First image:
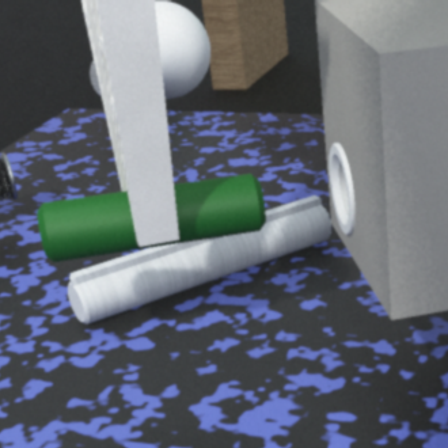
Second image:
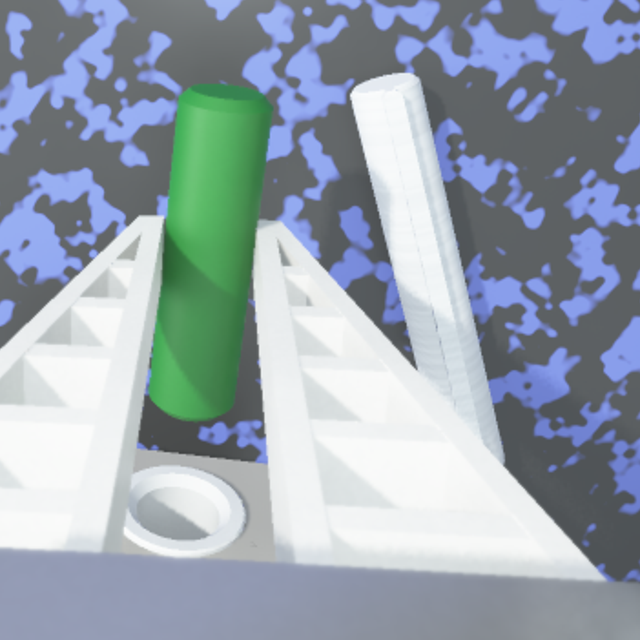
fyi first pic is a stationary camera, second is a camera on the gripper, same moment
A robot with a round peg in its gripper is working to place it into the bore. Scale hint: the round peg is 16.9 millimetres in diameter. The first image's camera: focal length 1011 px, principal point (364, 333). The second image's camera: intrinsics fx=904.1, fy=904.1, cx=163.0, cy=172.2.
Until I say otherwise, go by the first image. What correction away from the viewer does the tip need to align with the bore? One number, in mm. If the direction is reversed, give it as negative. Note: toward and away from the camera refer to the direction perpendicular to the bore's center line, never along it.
0
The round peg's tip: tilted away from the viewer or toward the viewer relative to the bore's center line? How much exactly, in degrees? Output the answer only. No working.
0 deg
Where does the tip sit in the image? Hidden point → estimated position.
(261, 201)
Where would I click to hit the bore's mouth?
(339, 189)
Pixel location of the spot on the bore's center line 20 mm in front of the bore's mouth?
(273, 199)
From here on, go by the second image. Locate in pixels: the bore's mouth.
(178, 505)
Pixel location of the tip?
(190, 403)
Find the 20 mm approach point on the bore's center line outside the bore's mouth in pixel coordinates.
(189, 419)
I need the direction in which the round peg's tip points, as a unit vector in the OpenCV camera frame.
[-0.09, 0.95, 0.29]
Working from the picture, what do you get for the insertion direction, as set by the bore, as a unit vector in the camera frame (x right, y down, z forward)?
[-0.09, 0.95, 0.29]
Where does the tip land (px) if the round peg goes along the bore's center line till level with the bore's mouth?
(178, 505)
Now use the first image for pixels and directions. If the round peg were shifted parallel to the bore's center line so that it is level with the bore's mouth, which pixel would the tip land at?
(339, 190)
